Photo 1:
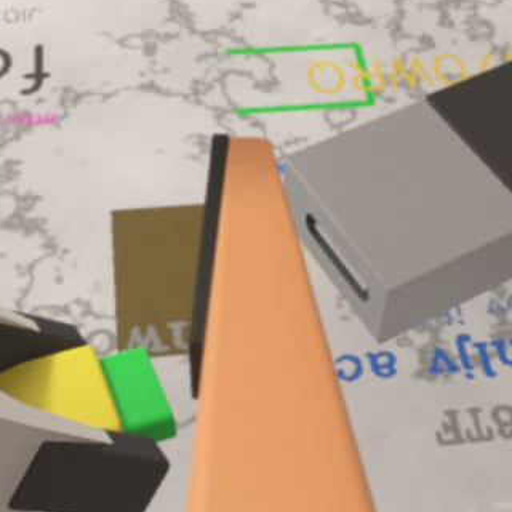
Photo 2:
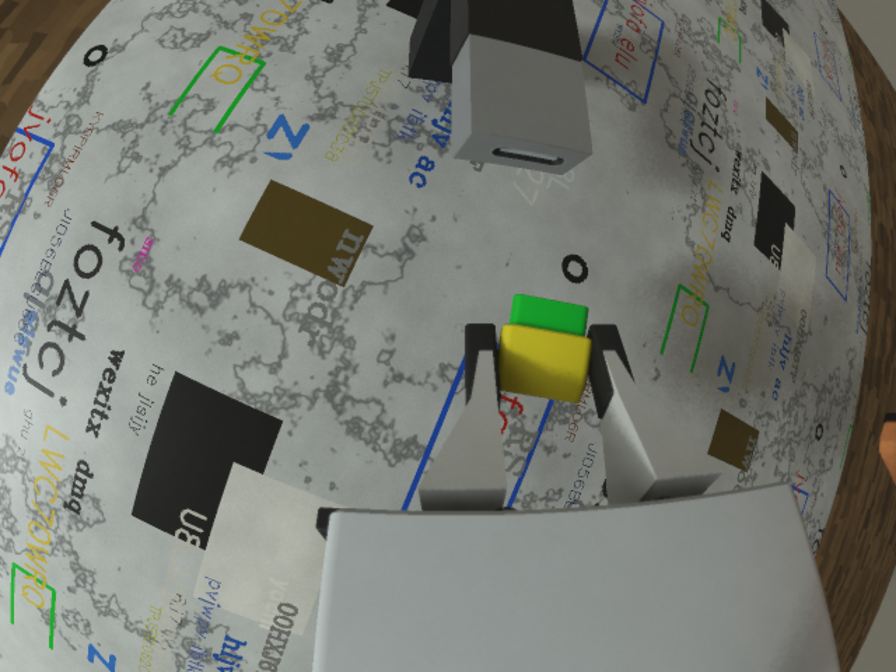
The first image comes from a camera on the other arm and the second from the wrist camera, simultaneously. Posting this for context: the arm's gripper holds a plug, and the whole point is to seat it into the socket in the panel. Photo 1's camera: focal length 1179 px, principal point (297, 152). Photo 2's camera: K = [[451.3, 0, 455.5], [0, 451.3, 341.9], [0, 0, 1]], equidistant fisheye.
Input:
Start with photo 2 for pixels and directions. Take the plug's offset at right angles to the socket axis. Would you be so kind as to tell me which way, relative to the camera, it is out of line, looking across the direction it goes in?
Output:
Away from the camera
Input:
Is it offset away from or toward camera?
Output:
Away
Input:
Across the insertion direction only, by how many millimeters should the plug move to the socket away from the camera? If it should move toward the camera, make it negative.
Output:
-7.7 mm
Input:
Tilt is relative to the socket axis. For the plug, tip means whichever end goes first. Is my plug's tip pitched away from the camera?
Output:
Yes.
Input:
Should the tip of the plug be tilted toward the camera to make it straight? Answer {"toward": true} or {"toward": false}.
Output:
{"toward": true}
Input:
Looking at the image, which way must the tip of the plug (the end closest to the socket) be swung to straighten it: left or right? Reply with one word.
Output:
left
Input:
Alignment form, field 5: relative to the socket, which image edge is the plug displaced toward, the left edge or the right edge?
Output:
Right edge
